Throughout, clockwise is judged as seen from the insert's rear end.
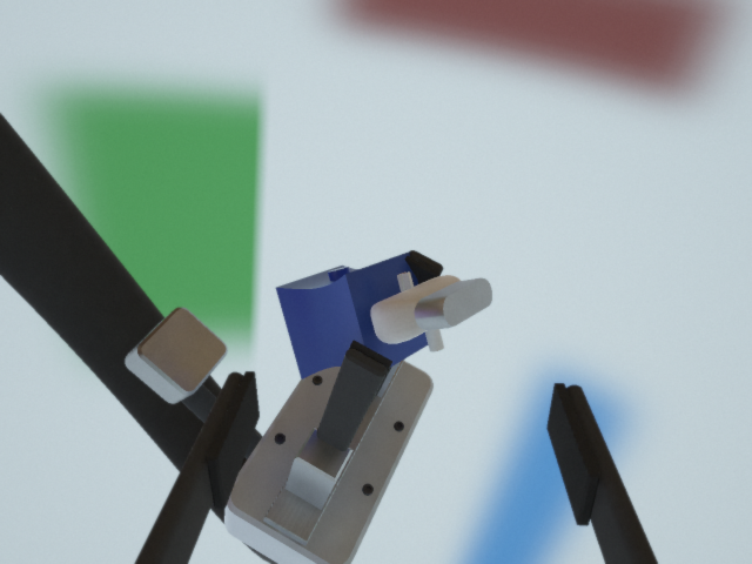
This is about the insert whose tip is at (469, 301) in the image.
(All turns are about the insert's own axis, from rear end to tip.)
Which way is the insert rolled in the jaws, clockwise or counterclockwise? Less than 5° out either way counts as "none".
Counterclockwise

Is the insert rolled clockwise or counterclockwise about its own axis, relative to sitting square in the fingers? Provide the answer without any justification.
Counterclockwise
